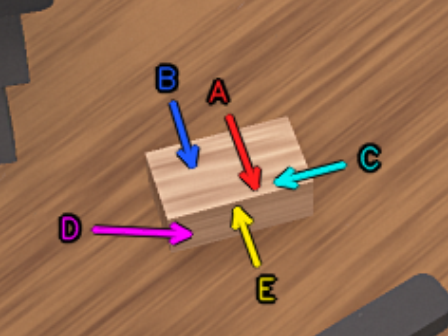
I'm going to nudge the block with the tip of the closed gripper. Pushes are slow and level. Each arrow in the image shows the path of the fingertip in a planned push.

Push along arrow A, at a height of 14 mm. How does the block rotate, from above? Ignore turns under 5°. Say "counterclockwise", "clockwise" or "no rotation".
clockwise
